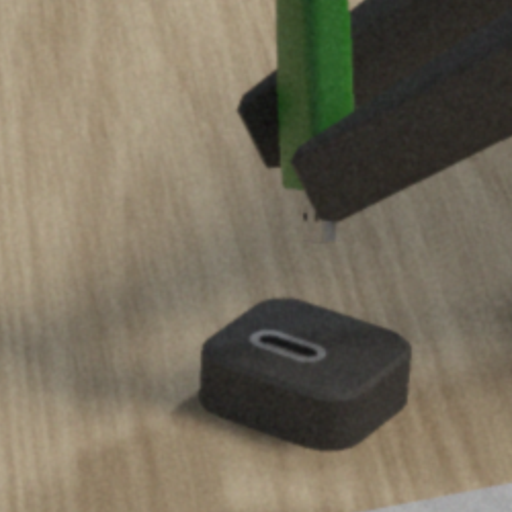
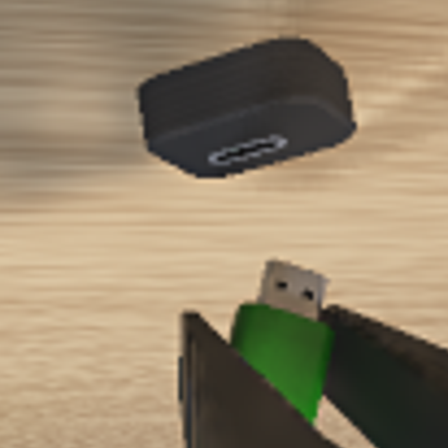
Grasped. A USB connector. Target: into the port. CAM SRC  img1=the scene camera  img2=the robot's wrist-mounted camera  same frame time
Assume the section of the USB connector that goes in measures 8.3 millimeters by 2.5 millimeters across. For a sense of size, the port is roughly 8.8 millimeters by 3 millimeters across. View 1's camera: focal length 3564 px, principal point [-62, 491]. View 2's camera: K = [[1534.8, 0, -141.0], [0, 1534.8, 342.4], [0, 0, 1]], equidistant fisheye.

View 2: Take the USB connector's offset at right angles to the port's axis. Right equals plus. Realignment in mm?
-3.7 mm
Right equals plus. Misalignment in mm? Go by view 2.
3.7 mm
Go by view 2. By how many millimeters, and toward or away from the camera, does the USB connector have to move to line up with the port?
1.2 mm away from the camera.
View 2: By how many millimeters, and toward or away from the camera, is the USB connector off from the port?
1.2 mm toward the camera.
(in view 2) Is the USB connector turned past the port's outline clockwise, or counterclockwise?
clockwise
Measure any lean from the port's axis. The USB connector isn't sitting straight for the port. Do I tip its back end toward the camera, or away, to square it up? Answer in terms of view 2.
Away
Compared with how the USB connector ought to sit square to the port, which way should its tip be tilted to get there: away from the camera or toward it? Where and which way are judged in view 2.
Toward it
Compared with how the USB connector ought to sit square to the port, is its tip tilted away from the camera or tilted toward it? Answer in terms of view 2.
Away from the camera
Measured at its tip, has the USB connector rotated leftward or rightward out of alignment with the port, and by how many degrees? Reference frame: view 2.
Rightward, 21°
